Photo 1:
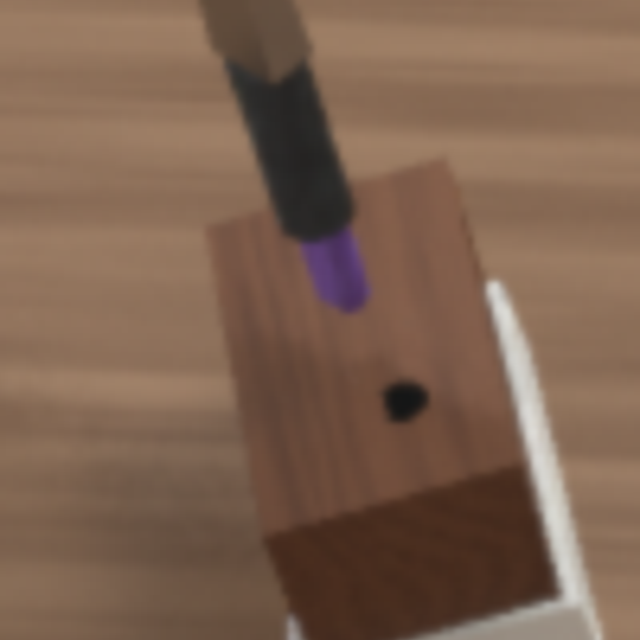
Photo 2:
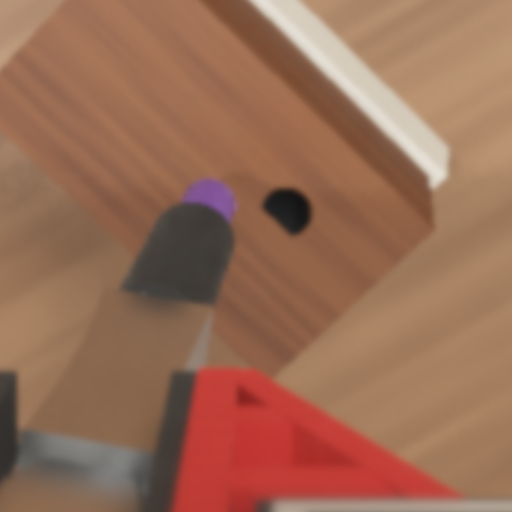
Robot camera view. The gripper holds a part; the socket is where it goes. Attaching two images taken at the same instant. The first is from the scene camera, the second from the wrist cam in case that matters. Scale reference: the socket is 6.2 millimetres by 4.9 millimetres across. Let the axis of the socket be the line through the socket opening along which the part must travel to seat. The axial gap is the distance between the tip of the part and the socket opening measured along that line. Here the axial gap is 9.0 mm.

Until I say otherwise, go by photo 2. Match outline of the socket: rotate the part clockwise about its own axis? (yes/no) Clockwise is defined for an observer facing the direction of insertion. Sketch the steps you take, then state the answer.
Across its leading end, its midline runs from [183, 199] to [234, 208]
Matched to the socket, that would run from [190, 185] to [227, 221]
So it's rolled about 35° counterclockwise
Answer: Yes
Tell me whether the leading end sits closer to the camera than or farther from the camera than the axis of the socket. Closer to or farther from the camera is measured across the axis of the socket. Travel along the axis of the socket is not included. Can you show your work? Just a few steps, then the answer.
Photo 2: leading end at [209, 203], socket at [286, 211]
Photo 1: leading end at [344, 297], socket at [401, 402]
Let g be the gap along the axis, d the offset away from photo 2's camera, and s the offset to the right in photo 2
s ≈ -8.7 mm
In photo 2 it looks 1.3 mm out along the axis: 0.33 g + 0.94 d + 0.08 s = 1.3
In photo 1 it looks 12.3 mm out along the axis: 0.73 g - 0.25 d - 0.64 s = 12.3
Solving: g = 8.9 mm, d = -1.0 mm
Answer: Closer
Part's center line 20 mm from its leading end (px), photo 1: [297, 156]
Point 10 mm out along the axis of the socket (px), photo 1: [378, 335]
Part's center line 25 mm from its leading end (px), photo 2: [172, 287]
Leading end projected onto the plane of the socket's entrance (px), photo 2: [220, 179]
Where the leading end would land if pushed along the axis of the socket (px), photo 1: [364, 356]
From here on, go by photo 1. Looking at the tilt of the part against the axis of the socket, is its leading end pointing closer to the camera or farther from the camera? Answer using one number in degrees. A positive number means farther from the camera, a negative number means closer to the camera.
0
